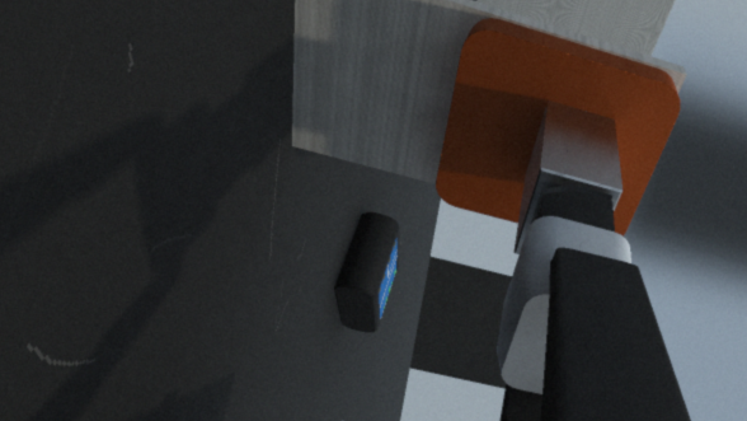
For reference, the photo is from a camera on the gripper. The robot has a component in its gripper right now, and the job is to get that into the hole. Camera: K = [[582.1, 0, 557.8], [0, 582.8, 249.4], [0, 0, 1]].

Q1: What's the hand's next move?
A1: It's lined up and straight, so guide it straight in.
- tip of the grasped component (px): (566, 227)
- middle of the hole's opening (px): (565, 224)
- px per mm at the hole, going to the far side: 4.1
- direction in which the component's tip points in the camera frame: [0.03, -0.60, 0.80]
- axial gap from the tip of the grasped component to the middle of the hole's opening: 1.2 mm
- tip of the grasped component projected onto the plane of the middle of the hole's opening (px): (566, 224)
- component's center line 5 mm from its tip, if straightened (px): (565, 242)
